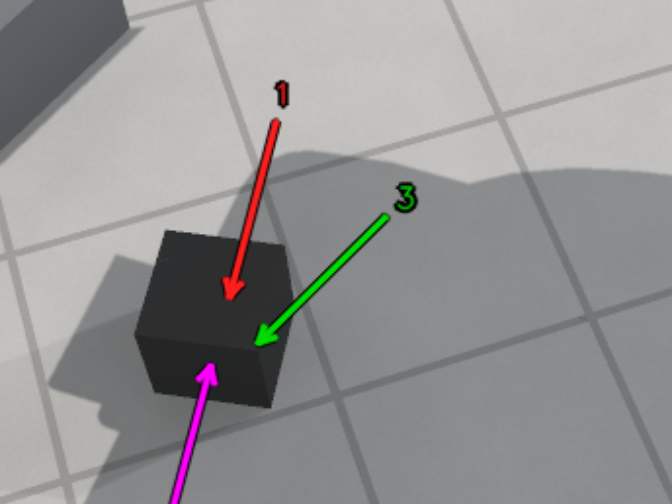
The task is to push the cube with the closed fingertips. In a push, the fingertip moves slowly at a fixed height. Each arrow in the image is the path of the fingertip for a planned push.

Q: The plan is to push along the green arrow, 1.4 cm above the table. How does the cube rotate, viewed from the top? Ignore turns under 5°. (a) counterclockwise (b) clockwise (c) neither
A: b
